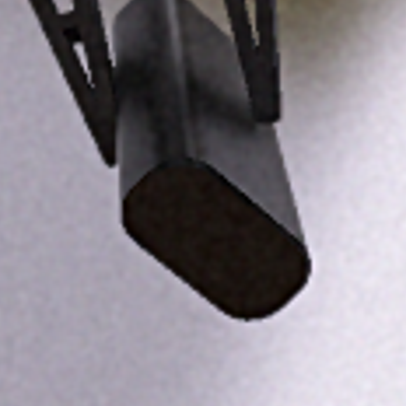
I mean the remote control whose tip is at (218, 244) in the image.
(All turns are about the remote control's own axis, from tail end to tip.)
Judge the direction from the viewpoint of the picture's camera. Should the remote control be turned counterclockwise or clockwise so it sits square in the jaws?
Clockwise
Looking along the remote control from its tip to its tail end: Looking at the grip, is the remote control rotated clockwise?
No
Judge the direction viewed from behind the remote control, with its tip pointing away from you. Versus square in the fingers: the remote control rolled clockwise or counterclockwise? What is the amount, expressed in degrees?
Clockwise, 28 degrees
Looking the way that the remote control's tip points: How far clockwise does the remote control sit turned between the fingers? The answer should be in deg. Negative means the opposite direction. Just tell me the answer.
28
